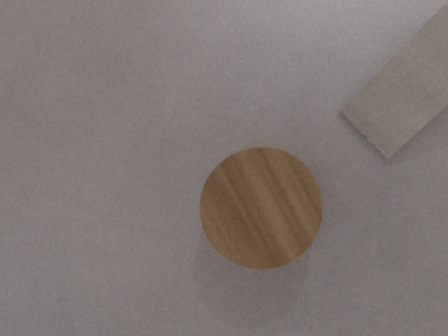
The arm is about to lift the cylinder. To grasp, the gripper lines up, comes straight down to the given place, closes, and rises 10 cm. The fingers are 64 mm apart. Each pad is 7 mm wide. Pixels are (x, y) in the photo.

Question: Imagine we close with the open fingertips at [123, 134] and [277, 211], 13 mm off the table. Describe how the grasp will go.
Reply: A finger hits the cylinder on the way in.
